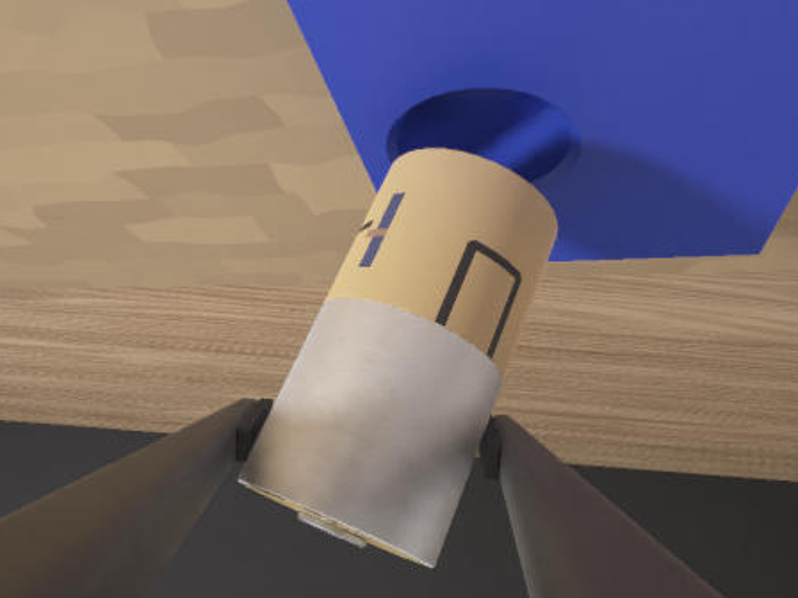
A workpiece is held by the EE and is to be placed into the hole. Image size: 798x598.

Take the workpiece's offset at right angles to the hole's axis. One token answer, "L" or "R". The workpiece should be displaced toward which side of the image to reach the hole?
R

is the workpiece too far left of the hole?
yes

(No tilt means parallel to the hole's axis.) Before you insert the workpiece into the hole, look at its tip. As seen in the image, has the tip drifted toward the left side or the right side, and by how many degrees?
The right side, 19 degrees
